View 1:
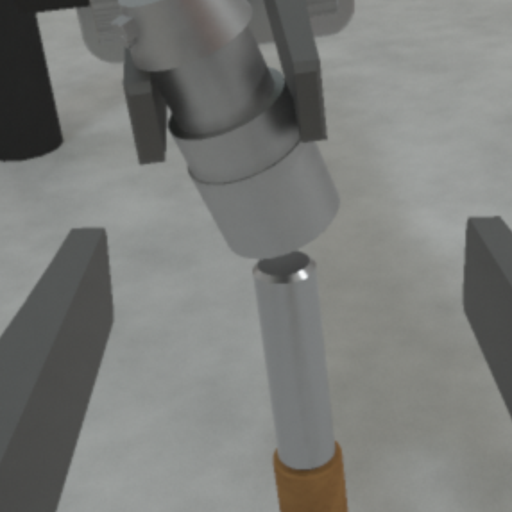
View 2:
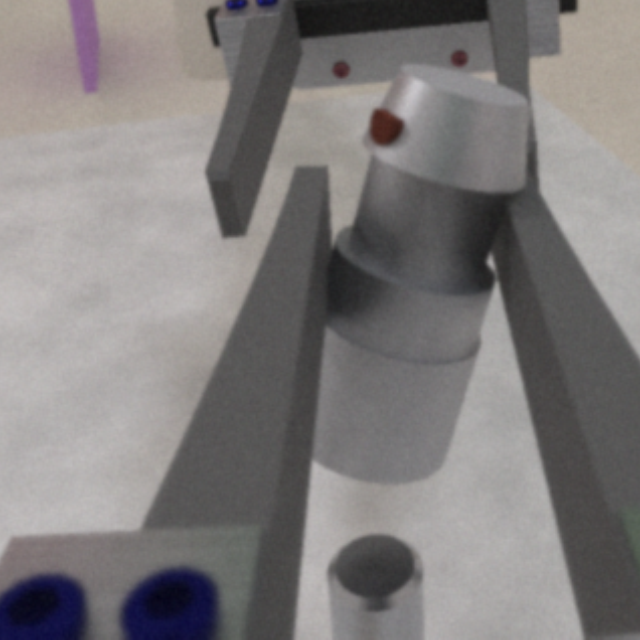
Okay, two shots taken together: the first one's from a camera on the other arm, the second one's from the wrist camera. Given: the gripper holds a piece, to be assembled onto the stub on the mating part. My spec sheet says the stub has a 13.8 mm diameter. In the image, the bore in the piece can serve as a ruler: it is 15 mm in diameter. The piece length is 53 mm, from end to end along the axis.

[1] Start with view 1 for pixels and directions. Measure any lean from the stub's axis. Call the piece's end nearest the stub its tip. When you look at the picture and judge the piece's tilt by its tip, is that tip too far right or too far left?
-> The tip is too far right.
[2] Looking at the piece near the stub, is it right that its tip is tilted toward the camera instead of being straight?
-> No
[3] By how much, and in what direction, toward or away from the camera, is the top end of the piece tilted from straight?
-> 8.8° toward the camera
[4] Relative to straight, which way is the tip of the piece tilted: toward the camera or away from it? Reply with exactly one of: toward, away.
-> away
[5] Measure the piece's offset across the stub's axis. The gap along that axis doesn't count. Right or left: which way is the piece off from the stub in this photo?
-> It's off to the right.
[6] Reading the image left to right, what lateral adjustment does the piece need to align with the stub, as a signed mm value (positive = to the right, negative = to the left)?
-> -1.0 mm
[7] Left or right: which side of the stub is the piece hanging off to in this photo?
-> right
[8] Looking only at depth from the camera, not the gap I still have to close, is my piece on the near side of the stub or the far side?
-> It's on the near side.
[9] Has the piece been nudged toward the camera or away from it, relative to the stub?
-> Toward it
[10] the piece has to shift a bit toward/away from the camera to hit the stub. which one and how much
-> away, 9.9 mm
